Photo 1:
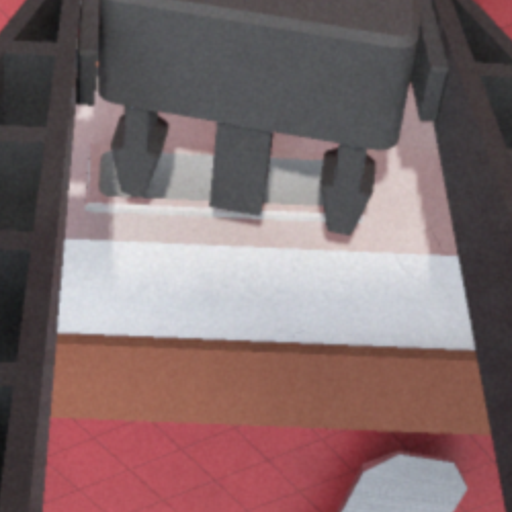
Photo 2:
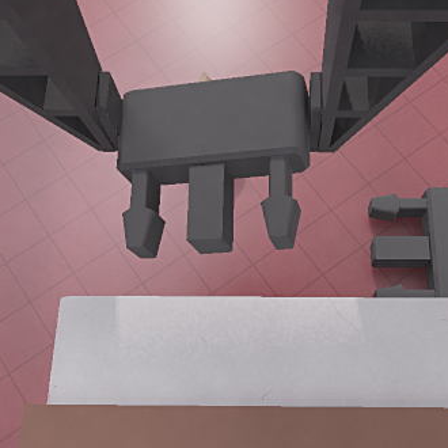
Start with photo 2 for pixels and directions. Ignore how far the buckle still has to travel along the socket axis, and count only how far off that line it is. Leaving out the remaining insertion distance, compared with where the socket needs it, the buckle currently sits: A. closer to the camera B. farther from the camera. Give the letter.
A

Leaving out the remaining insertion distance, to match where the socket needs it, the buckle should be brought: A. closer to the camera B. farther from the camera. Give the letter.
B

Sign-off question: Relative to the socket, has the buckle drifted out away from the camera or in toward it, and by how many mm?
In toward the camera, 11.3 mm
